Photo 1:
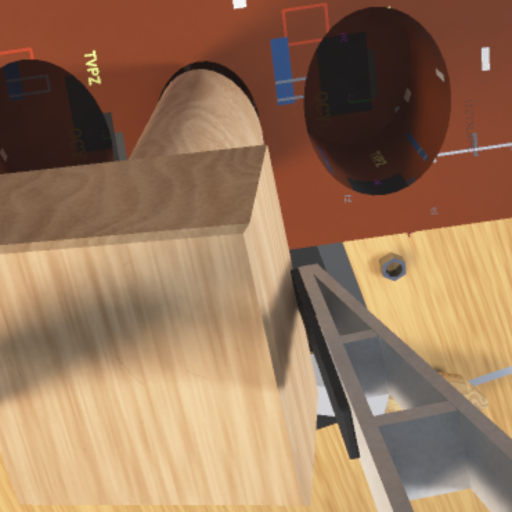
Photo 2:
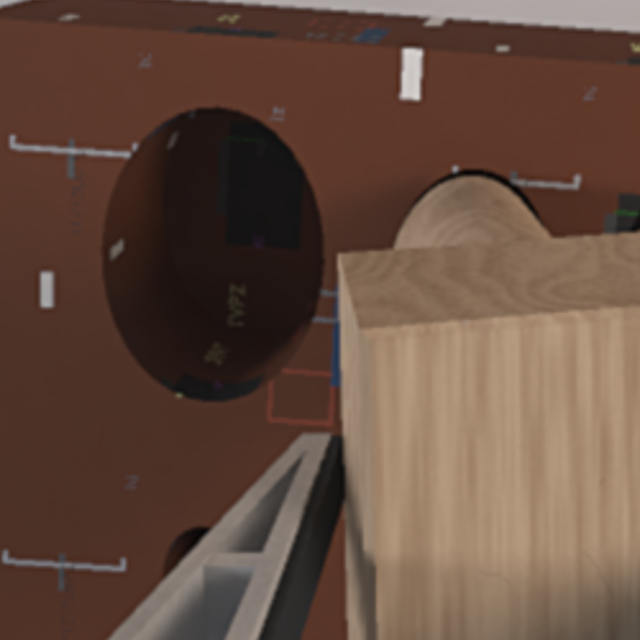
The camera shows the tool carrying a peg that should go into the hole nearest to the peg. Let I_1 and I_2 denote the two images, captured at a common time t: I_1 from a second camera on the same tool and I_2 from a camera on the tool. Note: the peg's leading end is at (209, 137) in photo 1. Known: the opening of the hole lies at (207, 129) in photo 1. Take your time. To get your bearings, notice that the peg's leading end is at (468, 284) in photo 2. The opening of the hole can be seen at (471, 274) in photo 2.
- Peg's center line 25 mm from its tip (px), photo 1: (192, 184)
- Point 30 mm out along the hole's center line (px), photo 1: (219, 179)
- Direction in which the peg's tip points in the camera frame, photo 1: [0.22, -0.33, 0.92]
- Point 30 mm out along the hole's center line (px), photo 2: (456, 336)
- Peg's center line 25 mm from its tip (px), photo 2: (497, 334)
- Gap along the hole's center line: 0.005 m
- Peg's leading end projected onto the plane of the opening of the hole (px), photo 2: (471, 274)
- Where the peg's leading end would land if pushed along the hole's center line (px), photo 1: (208, 129)

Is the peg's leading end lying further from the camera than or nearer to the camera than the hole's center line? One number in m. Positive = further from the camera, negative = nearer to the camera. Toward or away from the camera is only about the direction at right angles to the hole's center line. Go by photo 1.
0.000

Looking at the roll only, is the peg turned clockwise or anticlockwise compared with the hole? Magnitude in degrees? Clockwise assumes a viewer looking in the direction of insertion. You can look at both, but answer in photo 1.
4° anticlockwise

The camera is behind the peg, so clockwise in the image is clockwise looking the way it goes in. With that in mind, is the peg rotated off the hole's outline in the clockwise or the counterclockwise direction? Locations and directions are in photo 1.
It's rotated off in the counterclockwise direction.

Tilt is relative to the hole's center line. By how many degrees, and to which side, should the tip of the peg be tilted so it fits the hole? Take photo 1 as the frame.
14° to the left

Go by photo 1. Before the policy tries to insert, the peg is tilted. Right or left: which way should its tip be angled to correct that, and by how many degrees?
Left, 14 degrees

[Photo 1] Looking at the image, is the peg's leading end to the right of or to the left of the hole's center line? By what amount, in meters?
0.000 m
